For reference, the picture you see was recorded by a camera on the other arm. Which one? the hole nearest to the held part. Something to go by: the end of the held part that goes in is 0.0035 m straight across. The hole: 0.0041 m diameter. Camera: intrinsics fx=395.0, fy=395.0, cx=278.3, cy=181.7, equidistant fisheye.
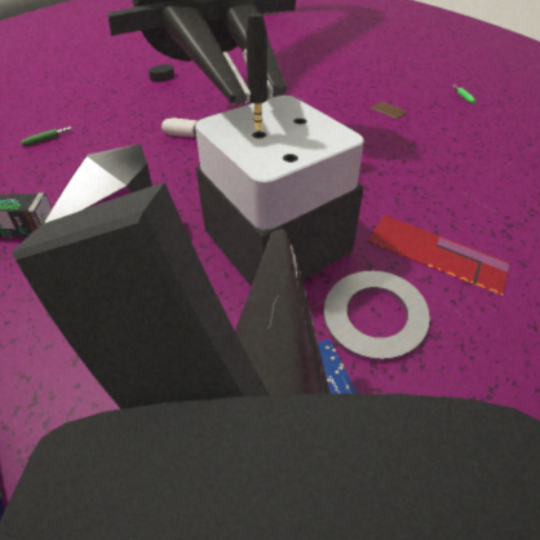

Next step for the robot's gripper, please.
It's lined up and straight, so push it straight in.
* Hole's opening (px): (259, 135)
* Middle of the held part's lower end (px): (258, 129)
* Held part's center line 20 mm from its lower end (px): (257, 86)
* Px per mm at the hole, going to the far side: 1.2
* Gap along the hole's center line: 2.7 mm
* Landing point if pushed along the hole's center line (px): (258, 134)
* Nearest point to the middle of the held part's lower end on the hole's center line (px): (259, 129)
